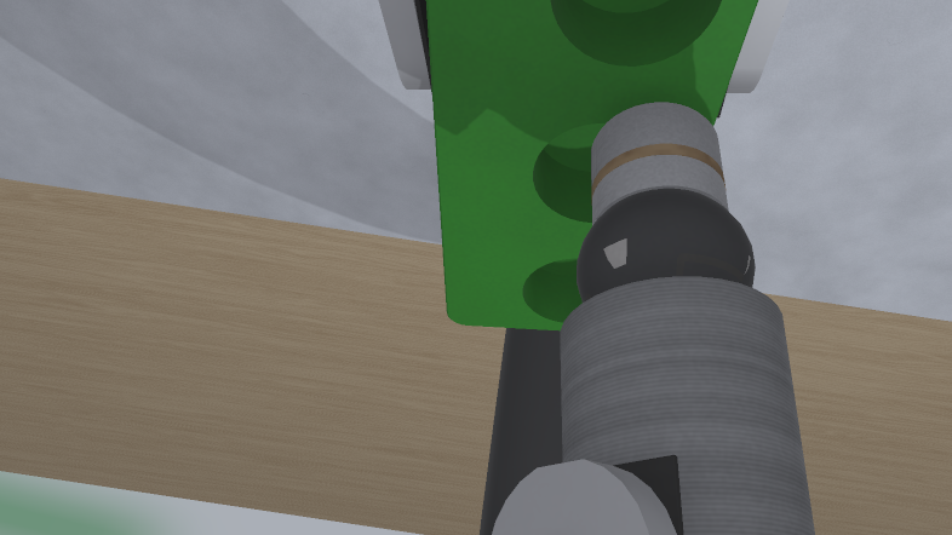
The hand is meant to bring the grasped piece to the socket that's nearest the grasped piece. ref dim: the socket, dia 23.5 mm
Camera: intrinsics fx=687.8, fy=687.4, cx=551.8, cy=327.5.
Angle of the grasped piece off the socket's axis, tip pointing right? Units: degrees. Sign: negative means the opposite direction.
1

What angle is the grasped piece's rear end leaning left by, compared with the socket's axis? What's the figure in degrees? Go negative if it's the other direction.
1

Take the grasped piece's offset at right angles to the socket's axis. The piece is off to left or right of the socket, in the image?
Right

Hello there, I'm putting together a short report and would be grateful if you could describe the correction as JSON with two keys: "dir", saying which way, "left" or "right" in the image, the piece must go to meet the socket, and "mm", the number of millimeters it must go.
{"dir": "left", "mm": 9}

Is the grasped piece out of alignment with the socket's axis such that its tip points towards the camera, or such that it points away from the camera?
Towards

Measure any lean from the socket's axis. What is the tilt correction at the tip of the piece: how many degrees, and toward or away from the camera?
5° away from the camera

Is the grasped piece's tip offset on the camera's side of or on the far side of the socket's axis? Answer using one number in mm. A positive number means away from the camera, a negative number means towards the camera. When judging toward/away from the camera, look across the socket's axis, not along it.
-7

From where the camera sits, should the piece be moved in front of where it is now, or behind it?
behind

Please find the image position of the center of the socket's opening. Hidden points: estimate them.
(599, 177)

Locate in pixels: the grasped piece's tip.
(653, 148)

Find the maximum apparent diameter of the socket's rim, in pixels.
134

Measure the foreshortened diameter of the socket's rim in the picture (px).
99

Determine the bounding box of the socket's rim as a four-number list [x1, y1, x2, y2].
[533, 123, 667, 222]

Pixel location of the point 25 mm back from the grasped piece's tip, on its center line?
(664, 276)

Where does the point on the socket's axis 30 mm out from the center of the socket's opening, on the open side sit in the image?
(606, 317)

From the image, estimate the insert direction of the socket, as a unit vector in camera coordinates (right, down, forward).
[0.01, -0.83, 0.56]

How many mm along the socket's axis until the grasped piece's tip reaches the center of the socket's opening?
2 mm

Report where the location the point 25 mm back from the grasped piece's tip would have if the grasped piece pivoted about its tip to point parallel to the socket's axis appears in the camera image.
(666, 267)

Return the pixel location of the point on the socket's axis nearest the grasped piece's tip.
(600, 184)

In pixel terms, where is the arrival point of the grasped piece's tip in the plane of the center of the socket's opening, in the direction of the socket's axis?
(652, 140)
